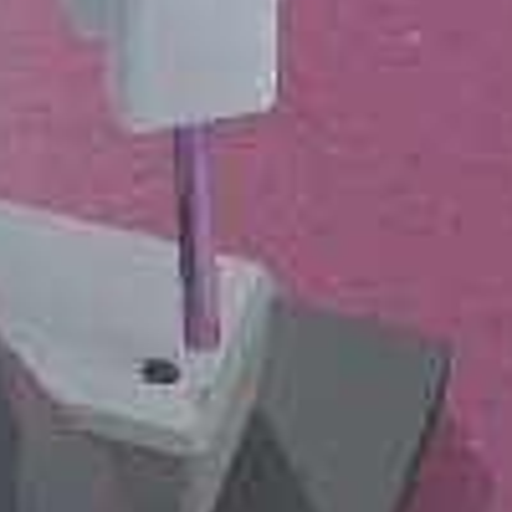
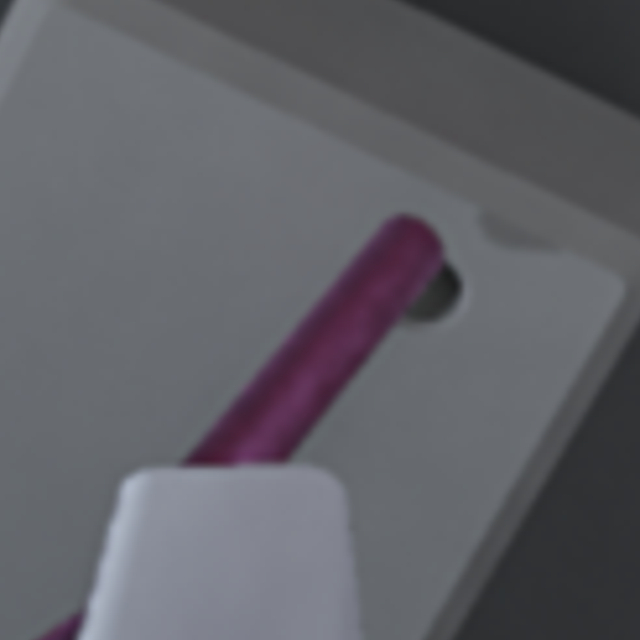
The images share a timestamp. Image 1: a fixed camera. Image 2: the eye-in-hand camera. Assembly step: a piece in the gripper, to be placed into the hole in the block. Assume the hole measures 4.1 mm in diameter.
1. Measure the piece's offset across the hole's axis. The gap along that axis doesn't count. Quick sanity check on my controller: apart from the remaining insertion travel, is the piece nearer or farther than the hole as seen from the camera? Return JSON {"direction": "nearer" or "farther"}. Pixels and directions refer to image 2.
{"direction": "nearer"}
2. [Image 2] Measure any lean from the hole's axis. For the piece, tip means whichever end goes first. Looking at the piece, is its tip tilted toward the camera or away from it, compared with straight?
toward
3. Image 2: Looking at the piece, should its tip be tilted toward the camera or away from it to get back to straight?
away
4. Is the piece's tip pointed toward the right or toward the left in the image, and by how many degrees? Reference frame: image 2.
Toward the right, 16°
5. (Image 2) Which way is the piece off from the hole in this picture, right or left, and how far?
Left, 1.2 mm
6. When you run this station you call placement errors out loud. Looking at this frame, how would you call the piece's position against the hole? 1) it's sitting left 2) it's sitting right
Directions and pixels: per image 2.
1
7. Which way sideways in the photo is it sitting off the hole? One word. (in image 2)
left
